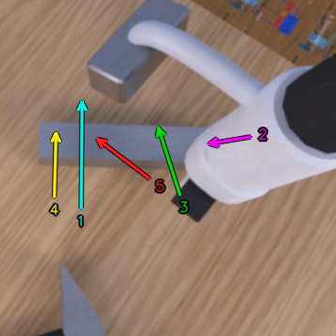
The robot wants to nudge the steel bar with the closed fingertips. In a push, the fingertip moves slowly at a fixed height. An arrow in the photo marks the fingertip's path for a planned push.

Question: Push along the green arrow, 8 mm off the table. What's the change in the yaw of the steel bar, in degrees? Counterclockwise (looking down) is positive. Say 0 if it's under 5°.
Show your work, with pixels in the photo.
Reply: The push goes from (179, 194) to (158, 128).
In the photo, it goes mostly up.
The center of mass is at (131, 147).
The push's line passes right of the center of mass.
Pushing up, right of the center of mass, turns it counterclockwise.
Answer: 28
